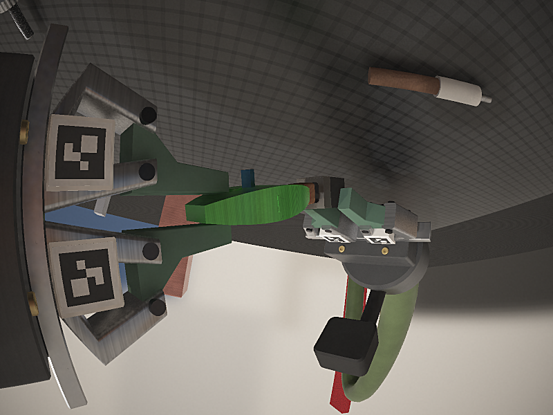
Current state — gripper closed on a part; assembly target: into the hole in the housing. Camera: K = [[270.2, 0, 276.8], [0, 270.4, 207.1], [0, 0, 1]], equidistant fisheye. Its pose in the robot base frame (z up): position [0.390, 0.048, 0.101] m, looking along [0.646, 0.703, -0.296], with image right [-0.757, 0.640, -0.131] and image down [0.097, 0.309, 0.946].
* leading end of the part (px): (306, 192)
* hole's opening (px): (310, 193)
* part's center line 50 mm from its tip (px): (227, 207)
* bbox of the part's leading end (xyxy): [297, 182, 315, 203]
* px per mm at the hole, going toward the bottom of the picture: 2.0
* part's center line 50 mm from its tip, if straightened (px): (223, 192)
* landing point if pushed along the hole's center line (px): (312, 193)
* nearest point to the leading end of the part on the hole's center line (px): (303, 192)
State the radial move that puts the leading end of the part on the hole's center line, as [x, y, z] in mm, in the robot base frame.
[1.4, -0.1, -0.2]
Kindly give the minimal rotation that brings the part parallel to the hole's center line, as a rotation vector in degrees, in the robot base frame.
[6, 0, 1]
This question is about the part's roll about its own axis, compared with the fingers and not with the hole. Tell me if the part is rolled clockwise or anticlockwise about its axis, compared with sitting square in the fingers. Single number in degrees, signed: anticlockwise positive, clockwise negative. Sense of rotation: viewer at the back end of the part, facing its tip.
-4.2
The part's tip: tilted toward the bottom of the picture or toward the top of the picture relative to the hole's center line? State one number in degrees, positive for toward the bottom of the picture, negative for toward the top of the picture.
-5.9
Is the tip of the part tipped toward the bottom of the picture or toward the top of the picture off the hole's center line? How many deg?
up, 5.9°
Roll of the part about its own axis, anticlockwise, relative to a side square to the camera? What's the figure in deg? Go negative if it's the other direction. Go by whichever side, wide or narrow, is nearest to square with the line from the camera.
-9.2
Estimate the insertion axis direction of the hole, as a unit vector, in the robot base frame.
[0.00, 0.94, -0.35]
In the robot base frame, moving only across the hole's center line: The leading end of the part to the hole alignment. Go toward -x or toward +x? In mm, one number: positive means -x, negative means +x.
-1.4
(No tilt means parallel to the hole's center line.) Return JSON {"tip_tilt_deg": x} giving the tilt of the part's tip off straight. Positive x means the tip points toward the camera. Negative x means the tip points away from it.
{"tip_tilt_deg": -1.8}
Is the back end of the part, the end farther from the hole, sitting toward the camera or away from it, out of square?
Toward the camera
